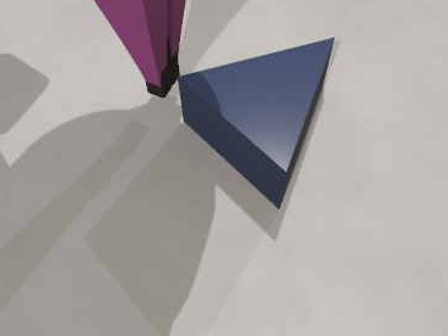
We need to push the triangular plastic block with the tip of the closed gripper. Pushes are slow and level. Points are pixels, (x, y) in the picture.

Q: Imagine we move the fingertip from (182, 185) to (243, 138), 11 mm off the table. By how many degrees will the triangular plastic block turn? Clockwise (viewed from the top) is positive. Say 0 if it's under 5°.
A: 0
